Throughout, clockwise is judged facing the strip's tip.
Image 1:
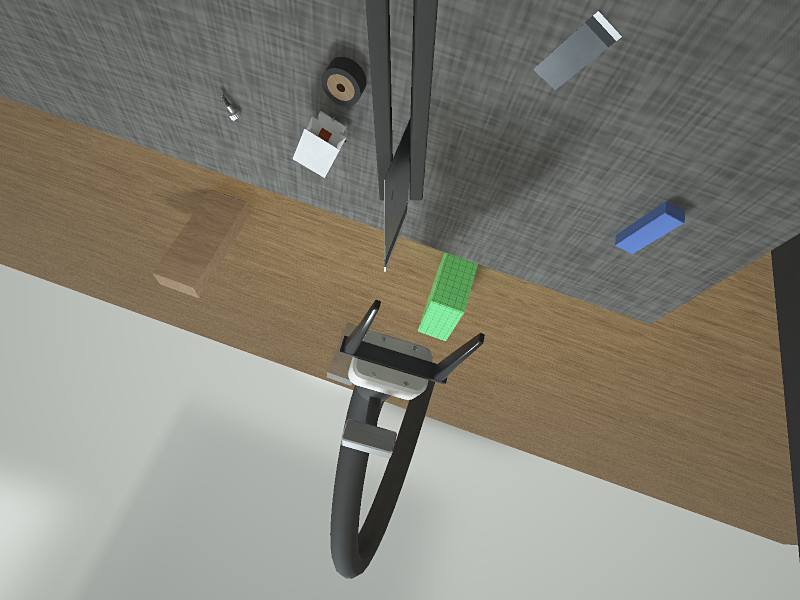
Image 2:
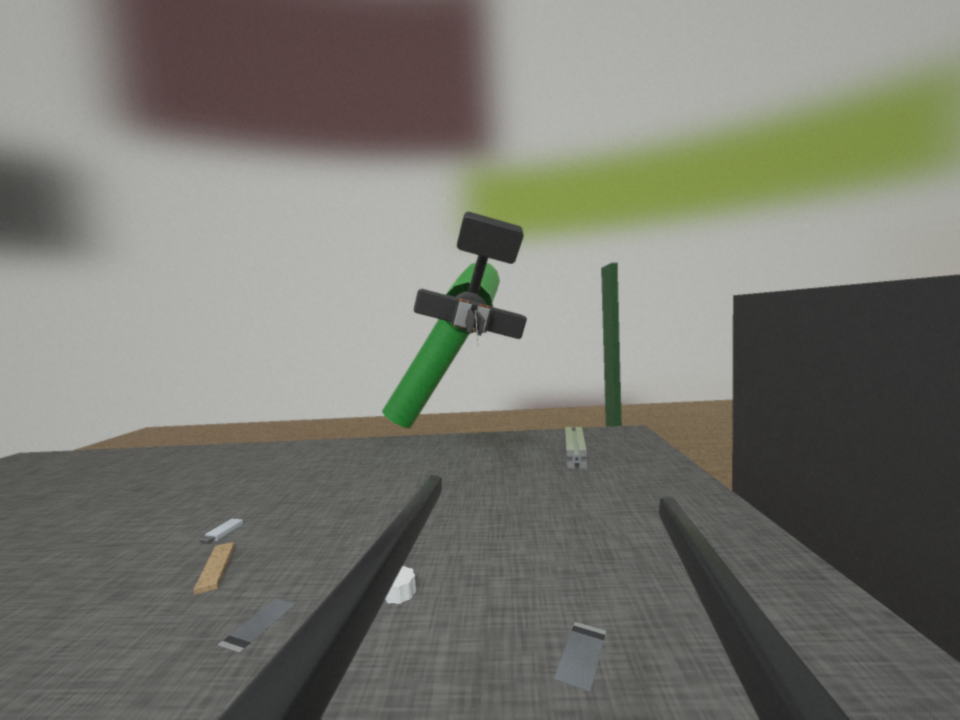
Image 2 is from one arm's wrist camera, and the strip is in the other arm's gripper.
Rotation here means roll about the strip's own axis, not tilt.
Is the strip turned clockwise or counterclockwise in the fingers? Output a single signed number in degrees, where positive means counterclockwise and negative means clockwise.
19
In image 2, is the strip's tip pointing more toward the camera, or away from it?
toward
